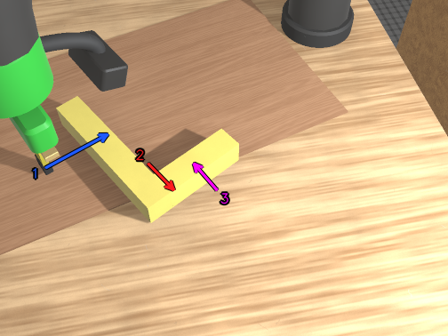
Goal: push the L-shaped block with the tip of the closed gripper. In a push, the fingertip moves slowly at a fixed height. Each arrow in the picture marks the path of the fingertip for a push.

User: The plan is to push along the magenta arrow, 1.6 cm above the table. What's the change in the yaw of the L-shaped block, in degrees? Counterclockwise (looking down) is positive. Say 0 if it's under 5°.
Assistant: 8
